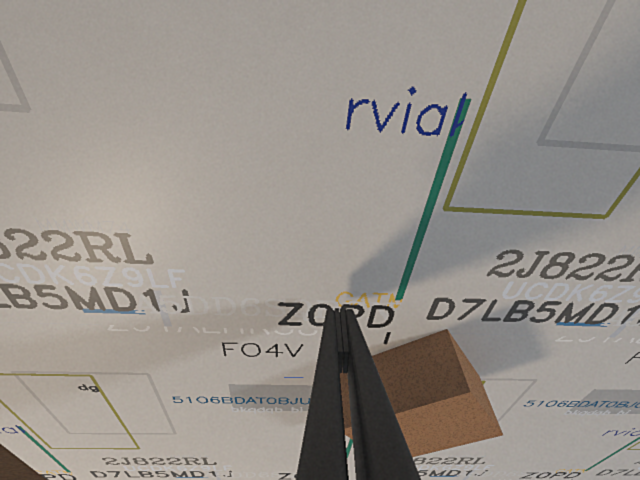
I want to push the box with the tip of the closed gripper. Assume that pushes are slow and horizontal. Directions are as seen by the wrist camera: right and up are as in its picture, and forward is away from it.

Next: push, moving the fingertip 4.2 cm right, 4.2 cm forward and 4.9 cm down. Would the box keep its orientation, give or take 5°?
Yes

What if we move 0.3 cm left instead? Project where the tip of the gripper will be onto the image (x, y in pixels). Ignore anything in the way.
(333, 318)
